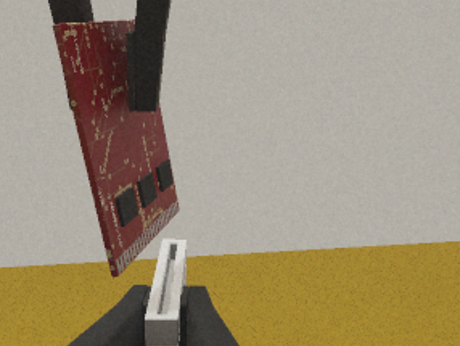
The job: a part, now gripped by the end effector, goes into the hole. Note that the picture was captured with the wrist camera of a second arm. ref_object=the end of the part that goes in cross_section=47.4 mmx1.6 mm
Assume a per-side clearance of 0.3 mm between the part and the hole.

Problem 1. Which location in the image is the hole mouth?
(168,273)
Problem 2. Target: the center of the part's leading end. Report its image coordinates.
(150,239)
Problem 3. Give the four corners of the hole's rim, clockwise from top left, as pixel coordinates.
(170,242), (177,242), (166,314), (157,314)
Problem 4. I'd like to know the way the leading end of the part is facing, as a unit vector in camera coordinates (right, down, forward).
[0.14, 0.93, 0.32]
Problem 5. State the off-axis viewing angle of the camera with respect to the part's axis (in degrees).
71 degrees
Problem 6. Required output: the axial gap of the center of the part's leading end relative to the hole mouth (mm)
10 mm
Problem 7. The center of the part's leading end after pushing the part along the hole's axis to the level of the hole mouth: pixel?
(151,273)
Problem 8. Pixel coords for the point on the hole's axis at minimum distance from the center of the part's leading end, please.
(168,239)
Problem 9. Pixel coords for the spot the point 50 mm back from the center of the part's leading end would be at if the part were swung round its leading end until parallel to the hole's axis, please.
(146,45)
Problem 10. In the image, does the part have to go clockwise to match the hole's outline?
No.
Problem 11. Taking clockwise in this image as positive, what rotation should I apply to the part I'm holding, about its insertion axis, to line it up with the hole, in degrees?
-15°
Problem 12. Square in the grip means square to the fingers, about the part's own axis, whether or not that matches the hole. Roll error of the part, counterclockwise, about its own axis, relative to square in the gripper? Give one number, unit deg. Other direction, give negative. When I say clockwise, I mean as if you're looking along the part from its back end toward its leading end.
-17
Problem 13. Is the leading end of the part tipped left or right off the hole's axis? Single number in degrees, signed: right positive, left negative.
10
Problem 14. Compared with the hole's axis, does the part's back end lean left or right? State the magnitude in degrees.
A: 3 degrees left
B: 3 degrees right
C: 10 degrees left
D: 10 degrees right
C
